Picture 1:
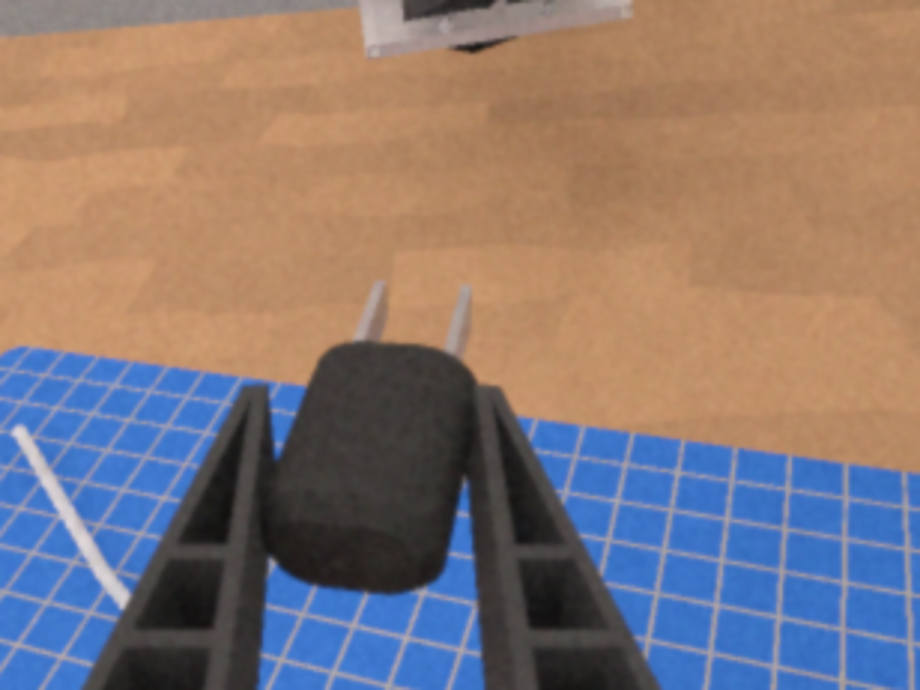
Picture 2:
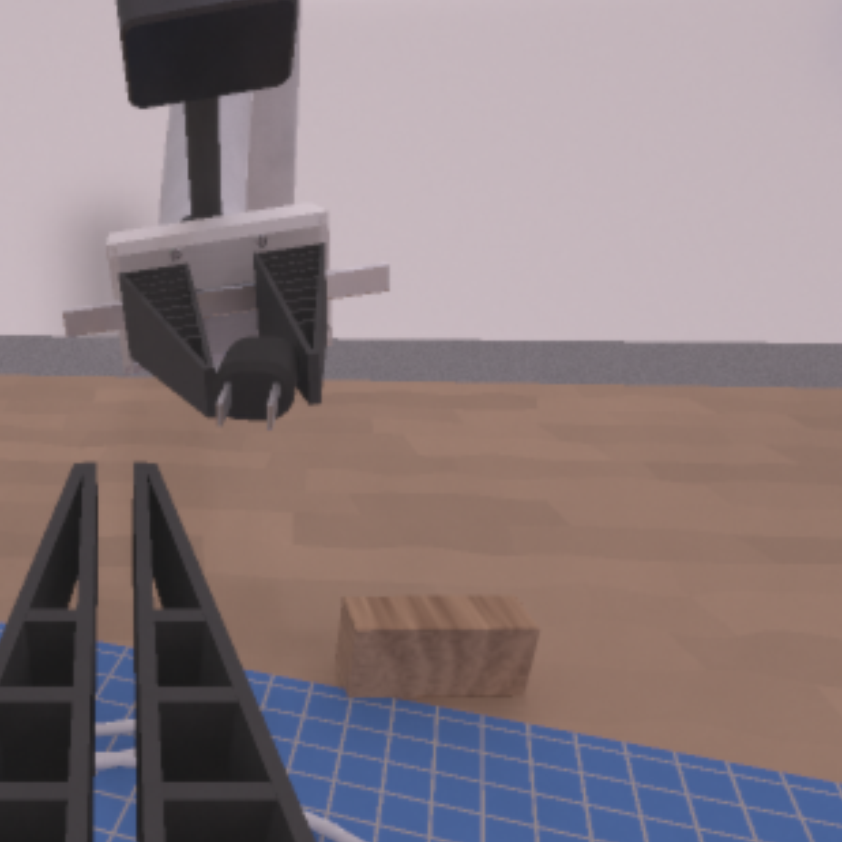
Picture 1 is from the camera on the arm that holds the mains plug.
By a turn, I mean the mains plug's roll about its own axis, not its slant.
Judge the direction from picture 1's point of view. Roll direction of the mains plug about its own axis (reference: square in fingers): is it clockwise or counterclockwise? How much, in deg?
counterclockwise, 5.6°
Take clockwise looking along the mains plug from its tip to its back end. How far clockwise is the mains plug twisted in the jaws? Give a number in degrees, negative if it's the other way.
5.6
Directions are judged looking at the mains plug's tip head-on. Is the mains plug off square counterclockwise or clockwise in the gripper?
clockwise
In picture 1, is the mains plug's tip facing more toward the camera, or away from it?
away
